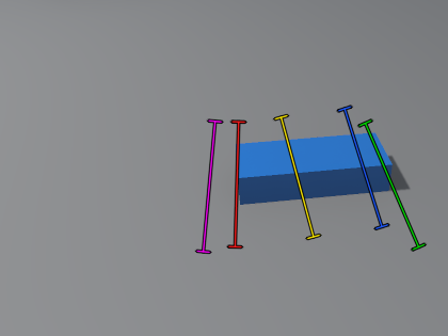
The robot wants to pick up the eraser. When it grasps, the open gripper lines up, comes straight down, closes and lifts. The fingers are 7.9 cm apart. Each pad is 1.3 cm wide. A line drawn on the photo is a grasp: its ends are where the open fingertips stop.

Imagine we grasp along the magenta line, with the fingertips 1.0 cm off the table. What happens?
The fingers miss it, and close on air.
